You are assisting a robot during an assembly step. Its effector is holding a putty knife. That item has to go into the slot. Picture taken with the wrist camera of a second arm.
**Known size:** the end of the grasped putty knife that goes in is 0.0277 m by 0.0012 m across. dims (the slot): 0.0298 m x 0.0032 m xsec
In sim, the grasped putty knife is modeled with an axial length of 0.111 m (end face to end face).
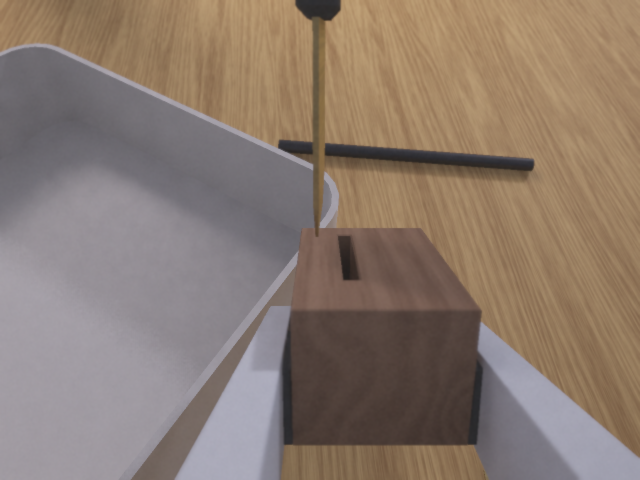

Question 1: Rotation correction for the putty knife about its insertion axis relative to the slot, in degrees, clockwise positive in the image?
-3
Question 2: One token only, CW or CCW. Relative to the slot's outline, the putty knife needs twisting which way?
CCW
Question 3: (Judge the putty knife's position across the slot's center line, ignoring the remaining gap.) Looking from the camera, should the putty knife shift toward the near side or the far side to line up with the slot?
Near side
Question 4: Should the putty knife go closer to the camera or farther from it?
Closer
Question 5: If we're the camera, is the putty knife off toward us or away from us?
away from us
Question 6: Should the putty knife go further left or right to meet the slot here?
right
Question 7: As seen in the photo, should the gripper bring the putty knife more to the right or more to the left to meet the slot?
It should bring it more to the right.
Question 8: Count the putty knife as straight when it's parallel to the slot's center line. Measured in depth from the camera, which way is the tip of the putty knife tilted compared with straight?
Away from the camera
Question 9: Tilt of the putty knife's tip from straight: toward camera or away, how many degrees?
Away, 6°
